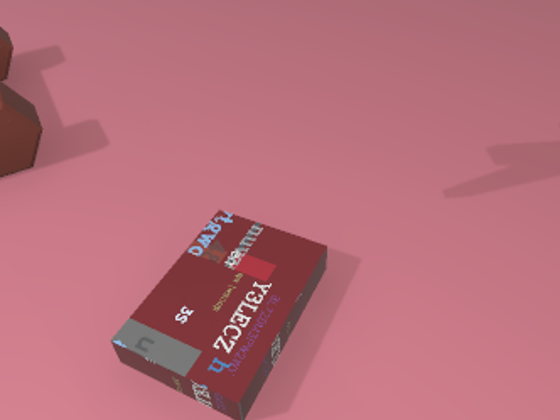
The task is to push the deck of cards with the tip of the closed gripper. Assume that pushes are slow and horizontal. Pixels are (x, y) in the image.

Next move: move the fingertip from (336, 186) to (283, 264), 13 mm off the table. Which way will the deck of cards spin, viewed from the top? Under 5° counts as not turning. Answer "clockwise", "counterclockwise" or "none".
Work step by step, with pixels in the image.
In the image, it goes mostly down.
The center of mass is at (229, 301). Projected to the push's height, it's at (228, 295).
The push's line passes right of the center of mass.
Pushing down, right of the center of mass, turns it clockwise.
Answer: clockwise
